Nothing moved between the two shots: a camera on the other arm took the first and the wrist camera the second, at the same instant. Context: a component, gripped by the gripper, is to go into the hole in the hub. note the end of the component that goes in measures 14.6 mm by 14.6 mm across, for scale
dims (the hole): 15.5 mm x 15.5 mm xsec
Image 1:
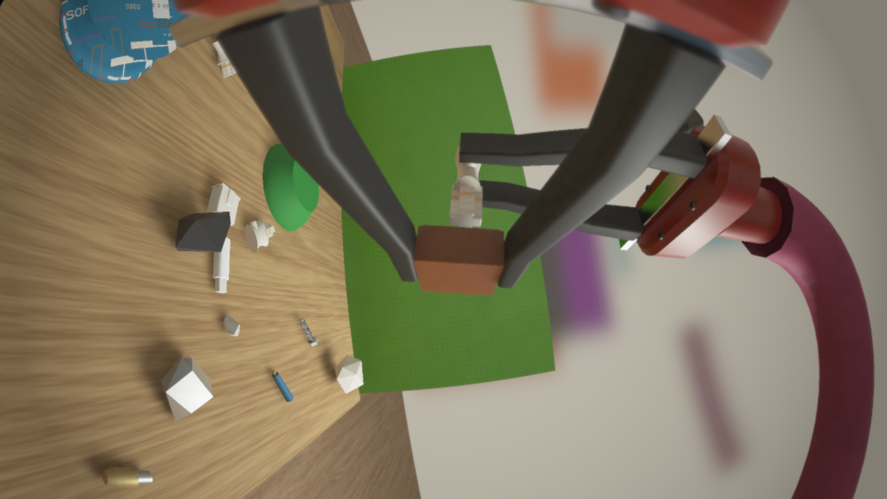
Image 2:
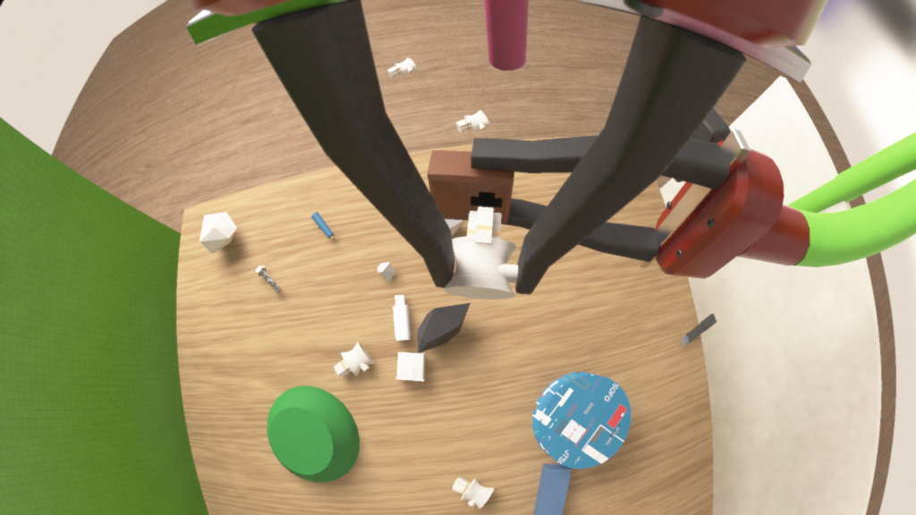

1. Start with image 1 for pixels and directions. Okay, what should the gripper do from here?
It's lined up and straight, so push it straight in.
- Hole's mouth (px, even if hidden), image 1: (464,237)
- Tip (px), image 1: (465,222)
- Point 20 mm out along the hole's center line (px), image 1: (466,201)
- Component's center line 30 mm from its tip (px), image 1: (468,172)
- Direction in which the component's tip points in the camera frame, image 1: [-0.07, 0.91, -0.41]
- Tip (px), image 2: (485,215)
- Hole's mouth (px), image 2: (486,201)
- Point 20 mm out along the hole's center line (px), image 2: (483,237)
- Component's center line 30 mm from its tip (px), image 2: (480,274)
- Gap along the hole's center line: 8 mm
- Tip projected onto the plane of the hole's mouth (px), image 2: (486,201)
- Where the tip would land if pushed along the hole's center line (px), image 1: (464,237)
